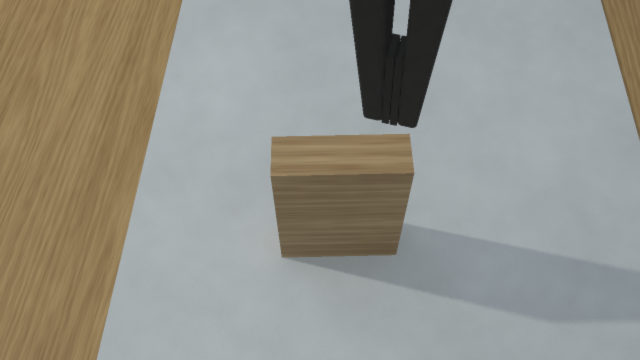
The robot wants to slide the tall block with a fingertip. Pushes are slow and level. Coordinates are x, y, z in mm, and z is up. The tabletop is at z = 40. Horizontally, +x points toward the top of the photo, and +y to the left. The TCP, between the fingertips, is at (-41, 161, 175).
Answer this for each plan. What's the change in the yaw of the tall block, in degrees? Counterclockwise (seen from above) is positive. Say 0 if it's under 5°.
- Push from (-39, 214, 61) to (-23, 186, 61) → -14
